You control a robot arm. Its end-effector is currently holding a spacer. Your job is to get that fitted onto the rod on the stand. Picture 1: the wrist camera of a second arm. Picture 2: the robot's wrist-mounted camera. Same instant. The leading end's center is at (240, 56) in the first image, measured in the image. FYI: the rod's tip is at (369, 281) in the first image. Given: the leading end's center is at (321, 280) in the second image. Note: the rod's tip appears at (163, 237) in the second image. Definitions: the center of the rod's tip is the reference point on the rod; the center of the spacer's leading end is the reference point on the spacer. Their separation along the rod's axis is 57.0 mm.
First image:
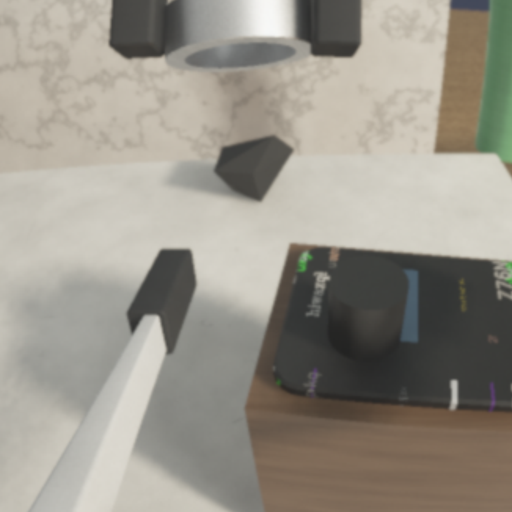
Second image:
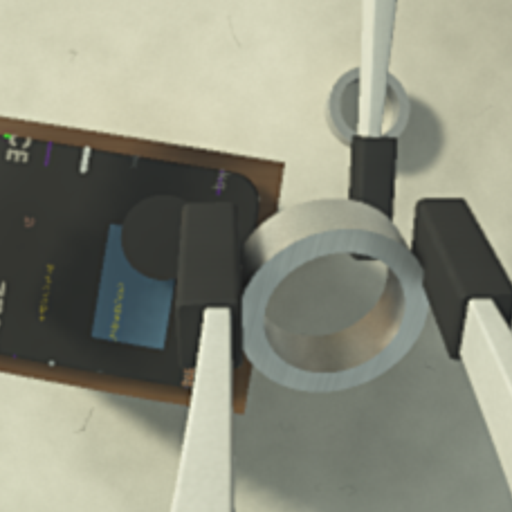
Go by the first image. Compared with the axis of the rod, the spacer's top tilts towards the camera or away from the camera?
away
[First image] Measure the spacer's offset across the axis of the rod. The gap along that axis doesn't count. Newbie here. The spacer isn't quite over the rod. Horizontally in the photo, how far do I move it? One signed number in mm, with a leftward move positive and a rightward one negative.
-29.6 mm
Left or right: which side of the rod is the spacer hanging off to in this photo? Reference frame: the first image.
left
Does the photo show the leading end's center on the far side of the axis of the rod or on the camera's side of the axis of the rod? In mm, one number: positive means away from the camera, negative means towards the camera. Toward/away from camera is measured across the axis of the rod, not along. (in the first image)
9.0
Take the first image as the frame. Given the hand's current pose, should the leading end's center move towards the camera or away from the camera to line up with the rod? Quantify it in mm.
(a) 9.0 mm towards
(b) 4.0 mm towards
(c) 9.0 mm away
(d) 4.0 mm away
a
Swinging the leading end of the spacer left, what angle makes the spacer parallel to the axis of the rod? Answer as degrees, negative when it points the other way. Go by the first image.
4
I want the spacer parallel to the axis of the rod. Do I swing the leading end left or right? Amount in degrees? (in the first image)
4° left
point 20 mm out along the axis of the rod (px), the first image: (374, 218)
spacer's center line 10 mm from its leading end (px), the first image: (237, 13)
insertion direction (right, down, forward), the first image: [0.01, 0.78, 0.63]
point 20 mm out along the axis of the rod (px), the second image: (160, 234)
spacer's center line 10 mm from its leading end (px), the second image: (334, 311)
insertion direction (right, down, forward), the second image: [-0.02, 0.07, 1.00]
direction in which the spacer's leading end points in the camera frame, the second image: [-0.08, -0.44, 0.89]
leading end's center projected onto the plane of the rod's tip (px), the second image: (283, 276)
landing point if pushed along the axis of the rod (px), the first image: (257, 260)
